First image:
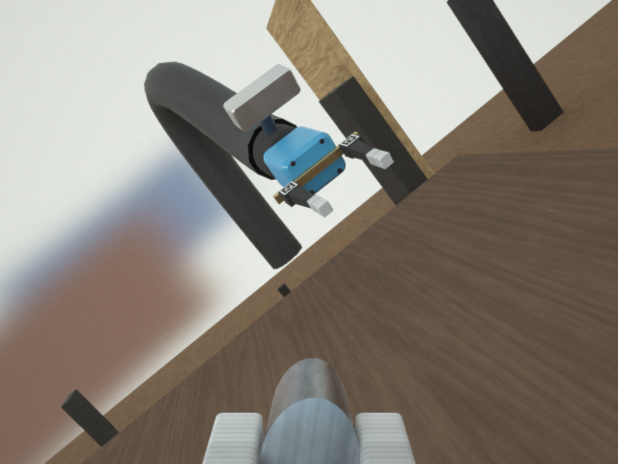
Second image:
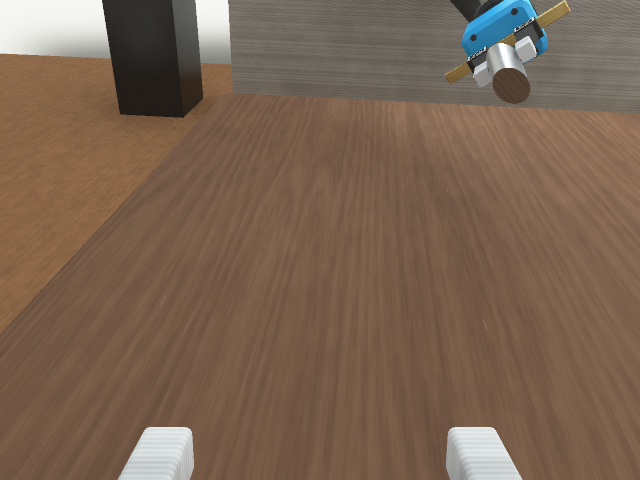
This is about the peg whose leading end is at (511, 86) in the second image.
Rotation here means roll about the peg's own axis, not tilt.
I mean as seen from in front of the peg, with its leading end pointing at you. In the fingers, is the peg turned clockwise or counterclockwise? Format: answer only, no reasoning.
counterclockwise

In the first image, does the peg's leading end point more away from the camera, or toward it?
away

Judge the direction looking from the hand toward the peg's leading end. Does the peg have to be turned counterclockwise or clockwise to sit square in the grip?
counterclockwise

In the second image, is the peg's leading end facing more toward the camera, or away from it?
toward

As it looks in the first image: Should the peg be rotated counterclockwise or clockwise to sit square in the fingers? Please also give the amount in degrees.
counterclockwise, 8°
